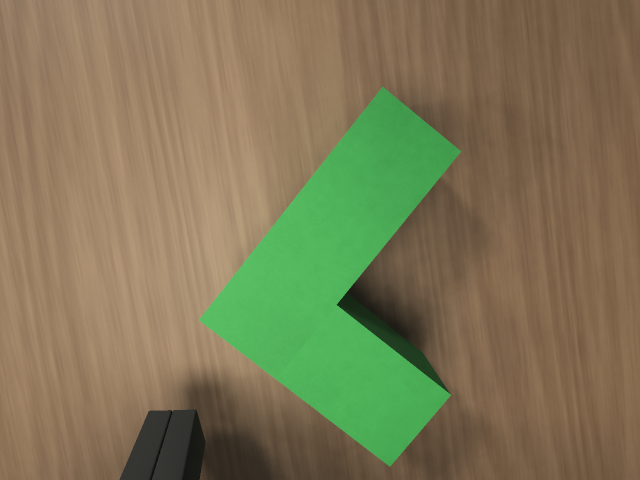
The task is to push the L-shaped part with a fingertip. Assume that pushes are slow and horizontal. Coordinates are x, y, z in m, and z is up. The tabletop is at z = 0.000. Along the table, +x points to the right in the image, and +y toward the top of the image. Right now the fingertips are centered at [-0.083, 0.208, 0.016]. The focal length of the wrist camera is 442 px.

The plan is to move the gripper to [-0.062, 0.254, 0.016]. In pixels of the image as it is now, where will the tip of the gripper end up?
[246, 272]

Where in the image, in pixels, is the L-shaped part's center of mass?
[337, 278]

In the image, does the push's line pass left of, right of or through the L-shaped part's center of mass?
Left of it

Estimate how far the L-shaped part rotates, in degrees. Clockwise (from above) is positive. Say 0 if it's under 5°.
24
